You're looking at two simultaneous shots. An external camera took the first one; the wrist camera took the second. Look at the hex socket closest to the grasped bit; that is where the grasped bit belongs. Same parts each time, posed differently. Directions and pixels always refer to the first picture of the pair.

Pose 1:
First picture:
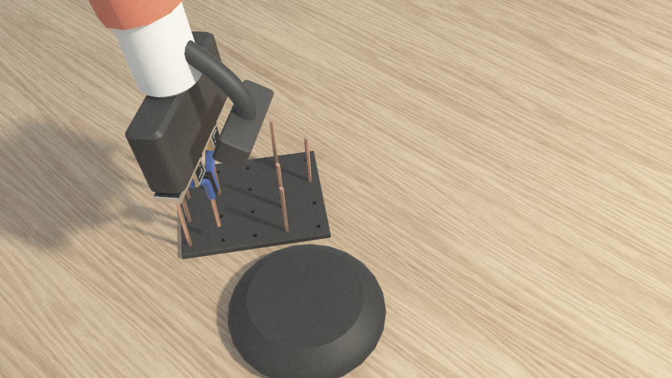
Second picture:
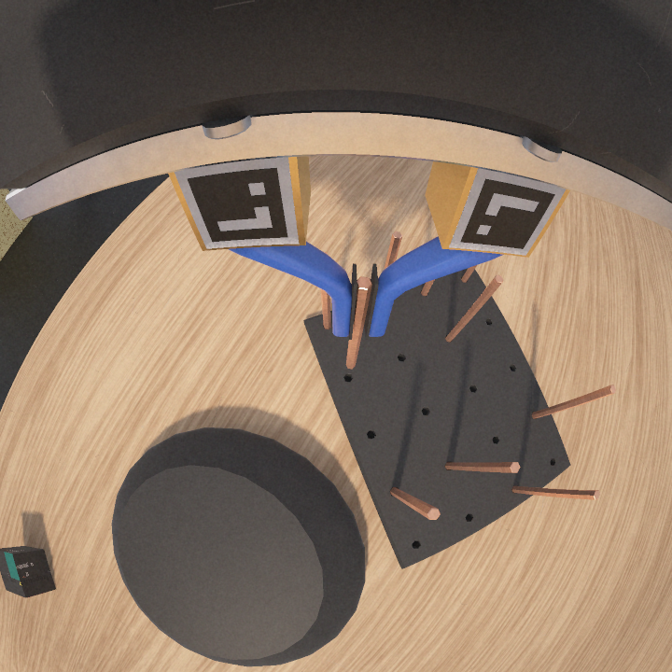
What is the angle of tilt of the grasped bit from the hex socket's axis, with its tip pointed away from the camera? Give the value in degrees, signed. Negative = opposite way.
0
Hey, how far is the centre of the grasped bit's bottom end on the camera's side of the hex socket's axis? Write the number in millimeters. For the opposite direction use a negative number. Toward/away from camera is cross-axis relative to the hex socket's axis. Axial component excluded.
0
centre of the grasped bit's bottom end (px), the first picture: [219, 225]
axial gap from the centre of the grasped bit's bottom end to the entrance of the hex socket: 20 mm

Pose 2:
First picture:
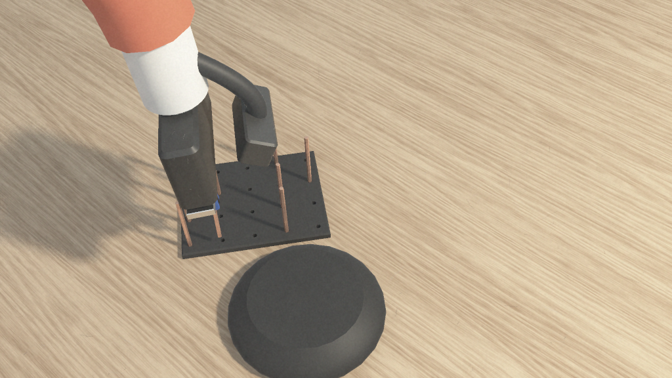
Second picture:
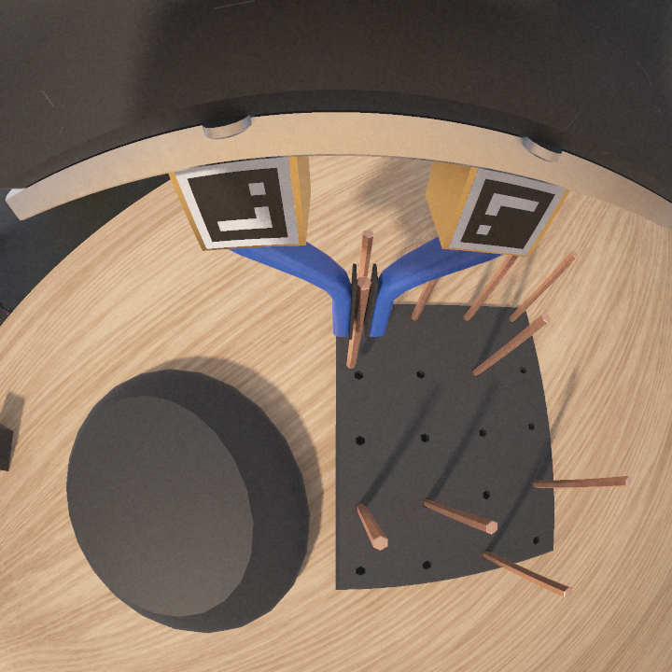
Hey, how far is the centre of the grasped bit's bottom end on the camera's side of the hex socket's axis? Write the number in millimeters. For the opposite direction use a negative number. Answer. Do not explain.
4
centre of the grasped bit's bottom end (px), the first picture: [219, 236]
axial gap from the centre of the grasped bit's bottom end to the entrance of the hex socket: 11 mm
